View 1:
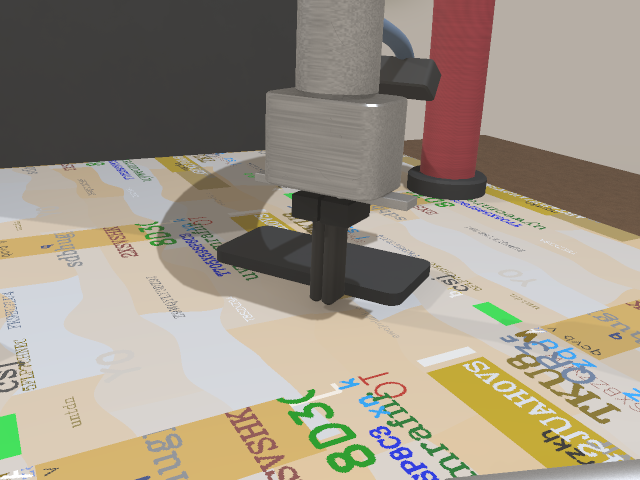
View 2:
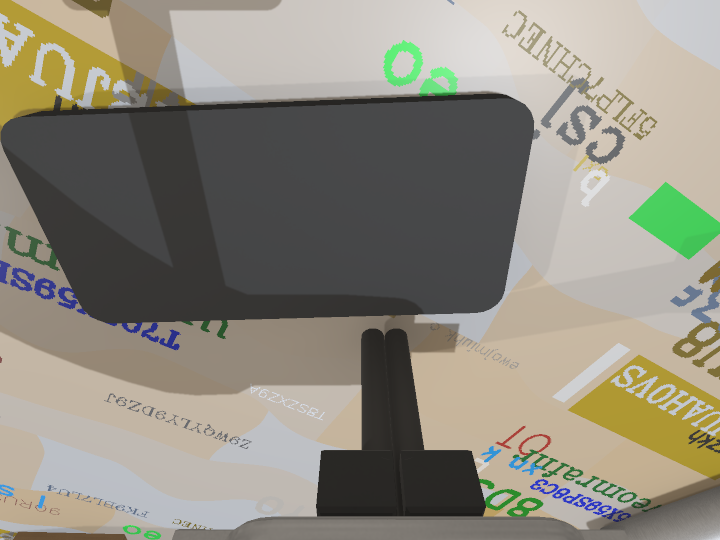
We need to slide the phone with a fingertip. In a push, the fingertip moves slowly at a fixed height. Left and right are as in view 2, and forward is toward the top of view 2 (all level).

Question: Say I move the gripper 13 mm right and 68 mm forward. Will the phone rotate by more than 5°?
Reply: Yes

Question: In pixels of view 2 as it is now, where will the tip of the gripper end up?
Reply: [429, 188]

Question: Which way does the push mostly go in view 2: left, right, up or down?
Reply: up

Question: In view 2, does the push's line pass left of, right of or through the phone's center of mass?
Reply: Right of it

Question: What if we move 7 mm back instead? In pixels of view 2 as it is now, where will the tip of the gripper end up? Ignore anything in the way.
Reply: [383, 358]

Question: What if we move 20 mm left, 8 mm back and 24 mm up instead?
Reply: [332, 407]
